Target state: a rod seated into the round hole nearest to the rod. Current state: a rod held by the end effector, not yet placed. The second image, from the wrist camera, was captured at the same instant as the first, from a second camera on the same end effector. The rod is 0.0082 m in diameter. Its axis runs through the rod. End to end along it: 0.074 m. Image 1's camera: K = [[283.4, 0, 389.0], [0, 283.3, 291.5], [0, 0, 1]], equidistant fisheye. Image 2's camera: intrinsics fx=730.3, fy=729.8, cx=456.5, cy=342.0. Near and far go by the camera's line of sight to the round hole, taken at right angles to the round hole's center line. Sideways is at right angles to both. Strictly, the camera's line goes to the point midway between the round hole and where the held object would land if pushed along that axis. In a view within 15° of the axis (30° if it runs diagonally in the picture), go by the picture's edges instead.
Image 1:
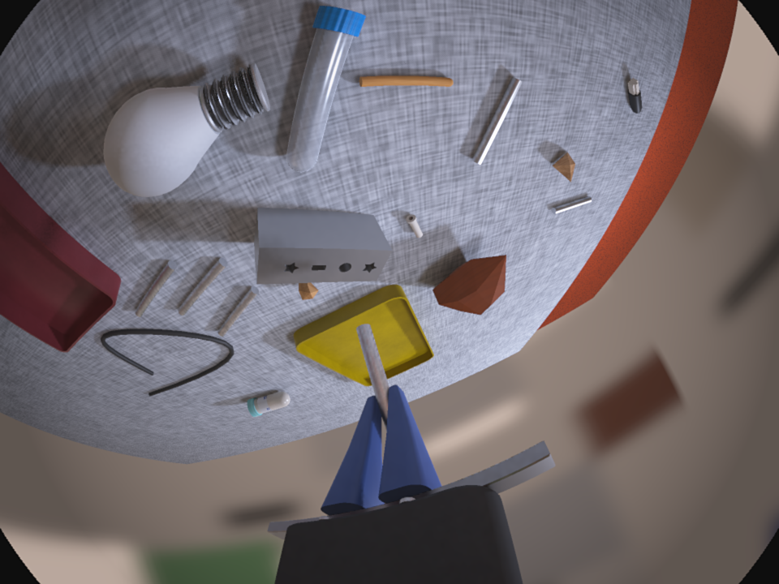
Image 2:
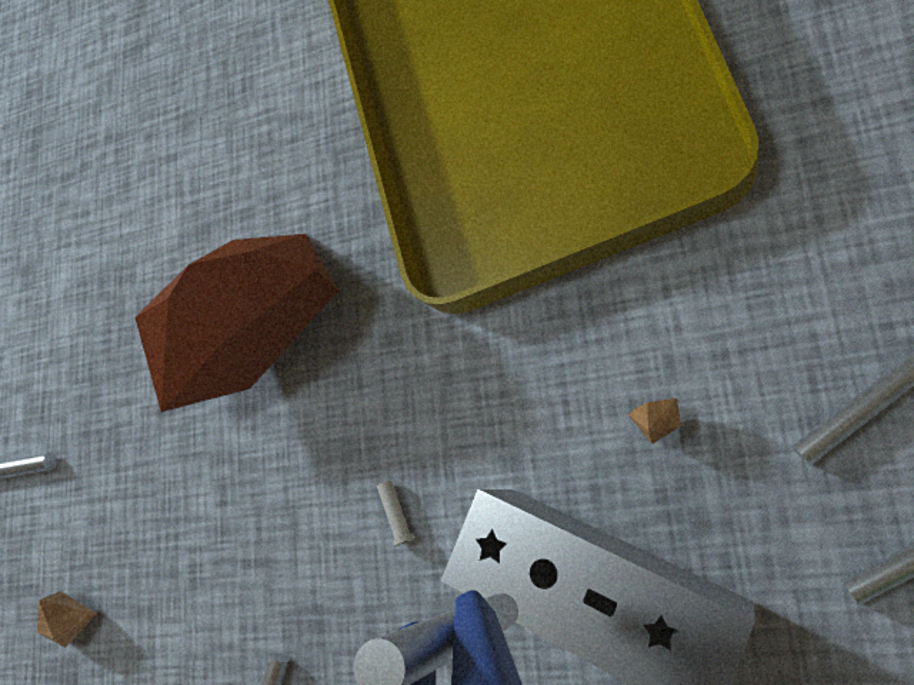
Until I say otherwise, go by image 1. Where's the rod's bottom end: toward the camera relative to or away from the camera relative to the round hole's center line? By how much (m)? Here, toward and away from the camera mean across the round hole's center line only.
0.004 m toward
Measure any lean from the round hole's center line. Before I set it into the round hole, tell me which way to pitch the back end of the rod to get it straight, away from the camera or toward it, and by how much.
Toward the camera by 2°
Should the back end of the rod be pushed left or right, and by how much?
Right, 4°
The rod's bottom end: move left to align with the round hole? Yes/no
no
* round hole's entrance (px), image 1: (345, 267)
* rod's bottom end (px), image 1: (363, 327)
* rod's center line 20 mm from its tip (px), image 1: (372, 359)
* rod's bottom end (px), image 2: (502, 610)
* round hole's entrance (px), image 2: (543, 573)
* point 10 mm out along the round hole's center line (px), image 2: (534, 577)
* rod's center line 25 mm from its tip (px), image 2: (472, 624)
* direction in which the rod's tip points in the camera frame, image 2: [0.30, 0.23, 0.93]
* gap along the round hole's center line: 0.049 m
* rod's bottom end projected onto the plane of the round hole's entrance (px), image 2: (551, 587)
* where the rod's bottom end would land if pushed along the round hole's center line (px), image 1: (341, 264)
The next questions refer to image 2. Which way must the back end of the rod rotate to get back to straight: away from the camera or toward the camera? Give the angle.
Away from the camera, 4°
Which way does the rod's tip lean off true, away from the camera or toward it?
Away
